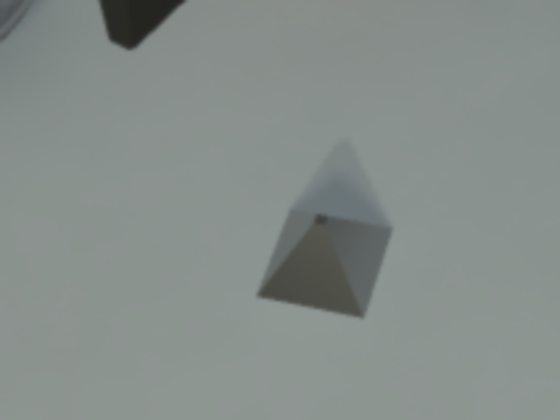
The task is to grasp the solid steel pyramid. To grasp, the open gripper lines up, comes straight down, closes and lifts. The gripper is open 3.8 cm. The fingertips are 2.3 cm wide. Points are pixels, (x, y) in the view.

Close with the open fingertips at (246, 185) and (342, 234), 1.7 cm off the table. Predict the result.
A finger hits the solid steel pyramid on the way in.
